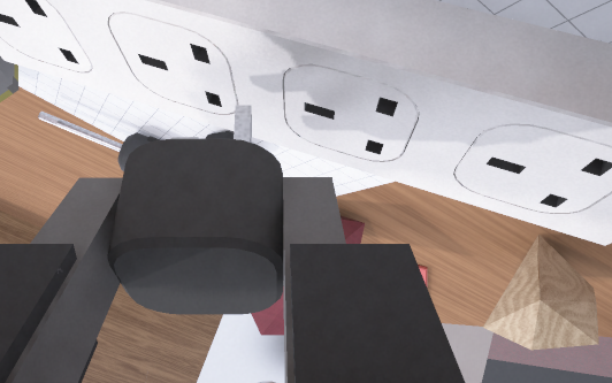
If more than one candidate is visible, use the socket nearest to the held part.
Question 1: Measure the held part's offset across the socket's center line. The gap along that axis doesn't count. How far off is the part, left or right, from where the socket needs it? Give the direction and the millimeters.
17 mm right
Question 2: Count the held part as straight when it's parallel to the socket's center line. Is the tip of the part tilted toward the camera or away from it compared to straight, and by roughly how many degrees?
Away from the camera, 21°
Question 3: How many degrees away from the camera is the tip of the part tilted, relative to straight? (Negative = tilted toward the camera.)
21°
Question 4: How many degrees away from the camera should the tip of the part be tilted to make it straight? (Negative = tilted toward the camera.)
-21°
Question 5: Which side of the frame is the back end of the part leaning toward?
Right
